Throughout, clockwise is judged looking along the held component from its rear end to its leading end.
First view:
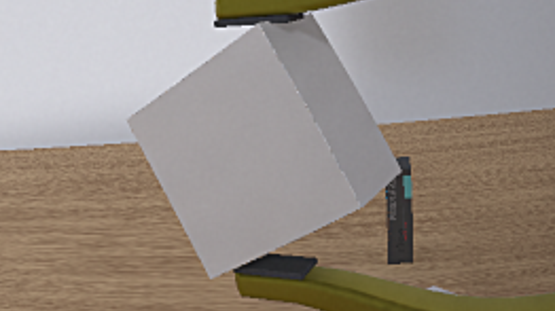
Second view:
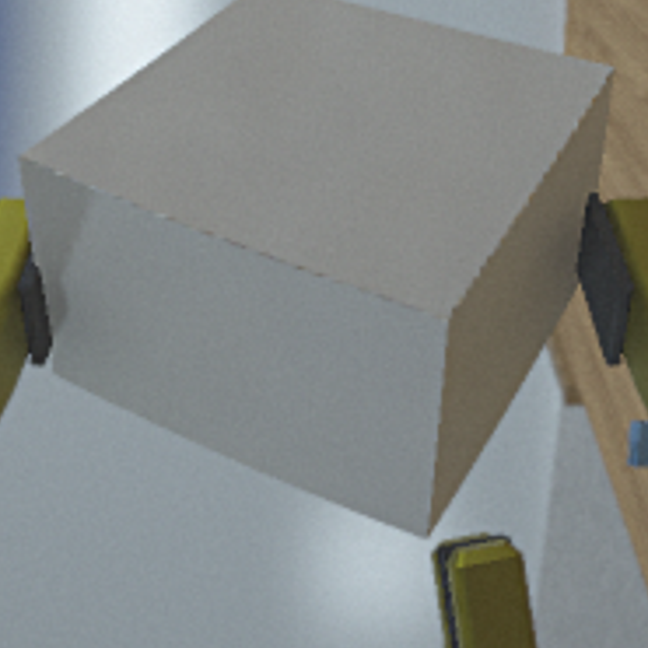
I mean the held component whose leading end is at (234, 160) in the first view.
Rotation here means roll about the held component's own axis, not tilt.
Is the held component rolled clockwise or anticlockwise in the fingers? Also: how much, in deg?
29 deg clockwise
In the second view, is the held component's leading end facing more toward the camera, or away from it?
away
